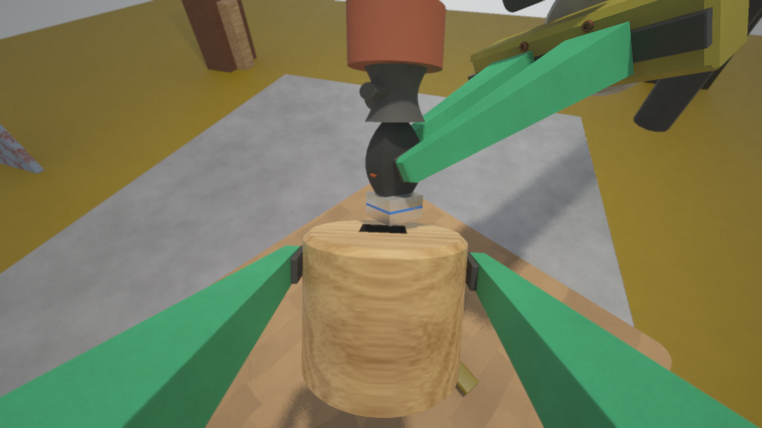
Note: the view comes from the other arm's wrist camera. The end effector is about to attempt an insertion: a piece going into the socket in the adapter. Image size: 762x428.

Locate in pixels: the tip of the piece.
[393, 217]
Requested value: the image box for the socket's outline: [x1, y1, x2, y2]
[358, 224, 407, 234]
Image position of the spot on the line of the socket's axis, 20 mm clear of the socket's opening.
[385, 179]
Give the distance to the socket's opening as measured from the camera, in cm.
12.7 cm
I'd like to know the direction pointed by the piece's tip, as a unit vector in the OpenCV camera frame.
[-0.01, 0.96, 0.27]
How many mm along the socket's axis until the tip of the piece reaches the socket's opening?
4.3 mm
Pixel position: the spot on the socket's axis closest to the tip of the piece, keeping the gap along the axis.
[383, 218]
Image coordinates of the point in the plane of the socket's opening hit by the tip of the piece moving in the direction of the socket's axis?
[393, 227]
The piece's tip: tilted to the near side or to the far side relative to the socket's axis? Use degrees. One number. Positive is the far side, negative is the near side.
+10
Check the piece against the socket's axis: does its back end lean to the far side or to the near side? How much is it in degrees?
10° to the near side
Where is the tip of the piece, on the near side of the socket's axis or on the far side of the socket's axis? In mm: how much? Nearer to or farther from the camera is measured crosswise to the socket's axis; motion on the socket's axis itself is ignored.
Hard to tell from this view: somewhere between 4.0 mm to the near side and 6.0 mm to the far side. I'd look again from closer, or from another side.
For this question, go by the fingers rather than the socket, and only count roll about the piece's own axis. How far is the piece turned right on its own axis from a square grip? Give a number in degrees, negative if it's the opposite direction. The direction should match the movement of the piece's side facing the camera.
+6
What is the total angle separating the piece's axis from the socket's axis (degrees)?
10
